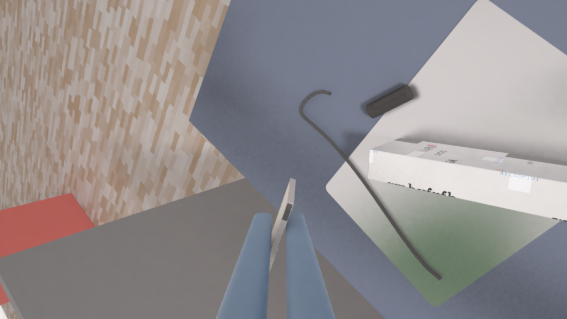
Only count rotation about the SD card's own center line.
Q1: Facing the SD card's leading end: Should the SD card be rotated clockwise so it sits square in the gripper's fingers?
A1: yes
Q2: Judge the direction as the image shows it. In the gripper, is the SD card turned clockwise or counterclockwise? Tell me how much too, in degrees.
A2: 18.9° clockwise
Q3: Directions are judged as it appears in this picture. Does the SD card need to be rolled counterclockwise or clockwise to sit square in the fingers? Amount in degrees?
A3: 18.9° counterclockwise
